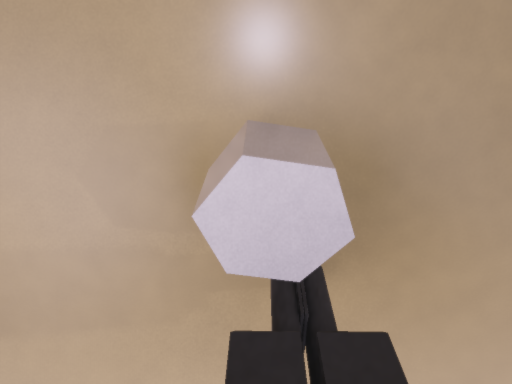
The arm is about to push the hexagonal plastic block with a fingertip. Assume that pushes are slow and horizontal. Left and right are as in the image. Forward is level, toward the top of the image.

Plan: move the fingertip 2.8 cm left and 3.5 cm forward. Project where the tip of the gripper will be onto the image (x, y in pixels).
(209, 193)

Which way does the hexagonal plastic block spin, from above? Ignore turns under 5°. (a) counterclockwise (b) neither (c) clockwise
c
